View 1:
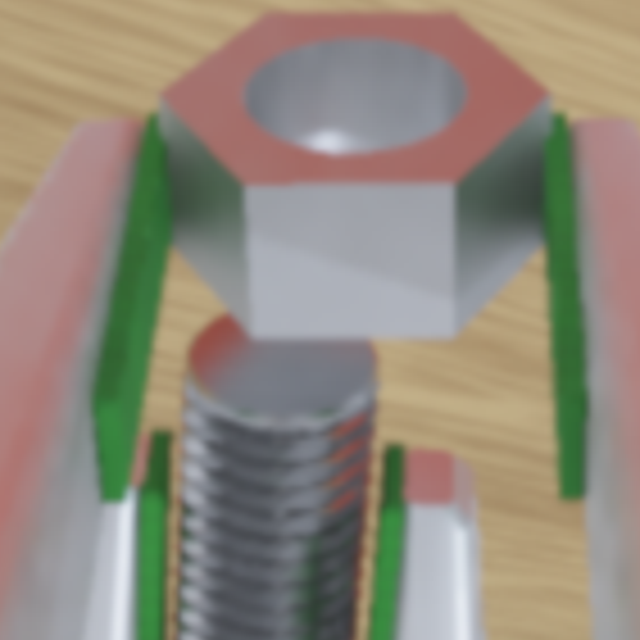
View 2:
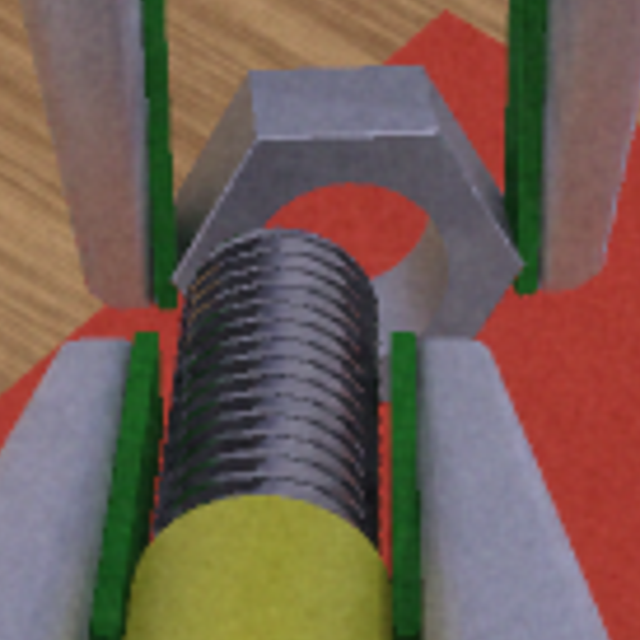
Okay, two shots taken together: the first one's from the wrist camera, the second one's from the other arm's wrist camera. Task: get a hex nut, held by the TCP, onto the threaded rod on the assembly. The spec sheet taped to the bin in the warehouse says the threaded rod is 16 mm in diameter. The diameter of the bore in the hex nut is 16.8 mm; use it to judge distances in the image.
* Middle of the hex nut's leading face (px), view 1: [359, 243]
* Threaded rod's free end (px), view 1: [282, 357]
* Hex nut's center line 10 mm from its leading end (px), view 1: [356, 133]
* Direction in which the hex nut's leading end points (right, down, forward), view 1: [-0.01, 0.86, 0.51]
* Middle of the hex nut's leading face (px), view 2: [348, 274]
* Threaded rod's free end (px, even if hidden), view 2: [280, 309]
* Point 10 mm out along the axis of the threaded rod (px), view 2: [284, 248]
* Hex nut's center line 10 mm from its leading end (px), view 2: [339, 220]
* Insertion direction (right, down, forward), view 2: [0.00, 0.50, -0.87]
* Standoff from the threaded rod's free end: 10 mm
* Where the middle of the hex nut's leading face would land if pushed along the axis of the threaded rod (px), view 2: [347, 334]
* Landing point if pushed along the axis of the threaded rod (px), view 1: [351, 343]

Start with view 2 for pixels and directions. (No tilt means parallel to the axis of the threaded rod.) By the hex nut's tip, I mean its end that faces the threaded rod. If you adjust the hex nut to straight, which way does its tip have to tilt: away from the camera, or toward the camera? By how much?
Away from the camera, 2 degrees

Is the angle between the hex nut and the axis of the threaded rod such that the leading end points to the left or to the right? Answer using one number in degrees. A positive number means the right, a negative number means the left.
5

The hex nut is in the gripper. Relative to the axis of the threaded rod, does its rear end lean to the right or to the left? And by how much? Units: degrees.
Left, 5°

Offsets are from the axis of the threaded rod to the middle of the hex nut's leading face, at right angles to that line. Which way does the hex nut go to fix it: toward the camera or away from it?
Toward the camera, 2 mm.

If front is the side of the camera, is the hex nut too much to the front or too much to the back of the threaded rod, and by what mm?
Too much to the back, 2 mm.

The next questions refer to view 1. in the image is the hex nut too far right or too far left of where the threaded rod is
too far right
